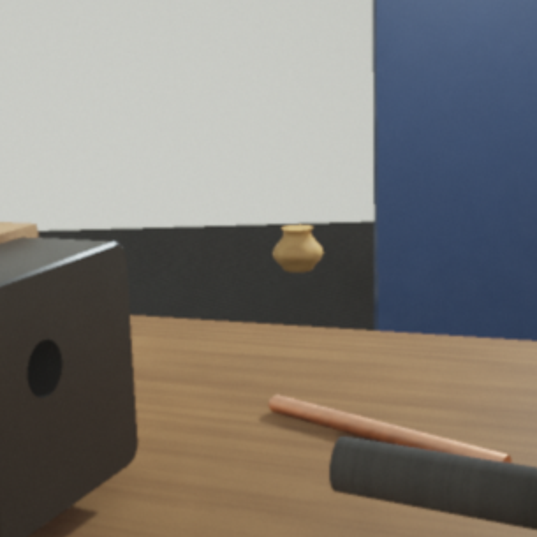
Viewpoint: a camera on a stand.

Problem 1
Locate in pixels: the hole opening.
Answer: (45, 368)

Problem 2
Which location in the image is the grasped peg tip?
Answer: (339, 463)

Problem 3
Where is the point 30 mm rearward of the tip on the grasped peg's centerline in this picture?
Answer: (516, 494)

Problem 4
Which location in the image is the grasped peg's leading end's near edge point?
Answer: (329, 463)

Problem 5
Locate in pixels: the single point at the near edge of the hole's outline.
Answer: (27, 365)

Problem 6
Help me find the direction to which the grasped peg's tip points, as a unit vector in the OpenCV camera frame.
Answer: [-0.83, -0.07, 0.55]

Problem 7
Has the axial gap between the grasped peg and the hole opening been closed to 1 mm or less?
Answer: No

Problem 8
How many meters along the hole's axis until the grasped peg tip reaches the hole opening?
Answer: 0.056 m

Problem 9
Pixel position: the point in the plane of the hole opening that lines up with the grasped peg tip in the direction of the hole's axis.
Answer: (82, 419)

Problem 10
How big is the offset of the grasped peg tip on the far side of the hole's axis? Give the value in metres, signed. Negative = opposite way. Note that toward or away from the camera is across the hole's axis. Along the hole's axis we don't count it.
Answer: +0.016

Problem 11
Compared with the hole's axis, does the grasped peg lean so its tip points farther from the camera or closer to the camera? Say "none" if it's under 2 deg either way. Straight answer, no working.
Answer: none
